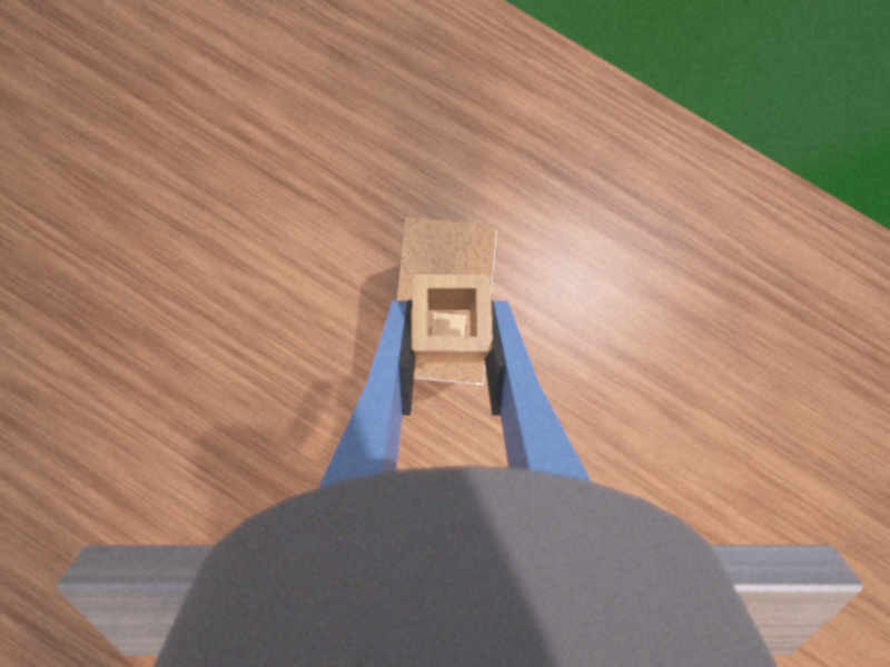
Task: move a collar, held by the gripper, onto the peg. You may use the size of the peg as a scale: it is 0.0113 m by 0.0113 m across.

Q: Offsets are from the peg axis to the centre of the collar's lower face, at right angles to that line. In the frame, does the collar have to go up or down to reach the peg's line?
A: It has to go up in the frame.
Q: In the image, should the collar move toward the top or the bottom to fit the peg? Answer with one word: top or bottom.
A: top
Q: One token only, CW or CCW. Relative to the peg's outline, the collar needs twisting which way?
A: CW
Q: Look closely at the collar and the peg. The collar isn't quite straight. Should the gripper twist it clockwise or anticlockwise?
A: clockwise
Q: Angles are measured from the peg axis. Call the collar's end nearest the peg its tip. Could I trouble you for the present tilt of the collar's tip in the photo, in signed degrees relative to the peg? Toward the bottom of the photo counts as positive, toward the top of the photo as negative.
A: +9°
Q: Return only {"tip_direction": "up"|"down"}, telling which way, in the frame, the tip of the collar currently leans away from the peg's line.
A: {"tip_direction": "down"}
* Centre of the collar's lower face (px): (449, 330)
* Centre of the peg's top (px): (448, 330)
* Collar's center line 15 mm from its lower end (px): (451, 318)
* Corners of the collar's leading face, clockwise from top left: (416, 298), (481, 298), (482, 363), (415, 363)
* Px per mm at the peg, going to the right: 2.9
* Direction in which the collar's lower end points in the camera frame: [-0.02, 0.21, 0.98]
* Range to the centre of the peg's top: 14.9 cm
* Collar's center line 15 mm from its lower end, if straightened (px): (450, 327)
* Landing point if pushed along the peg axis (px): (448, 333)
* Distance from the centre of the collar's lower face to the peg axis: 1.3 mm
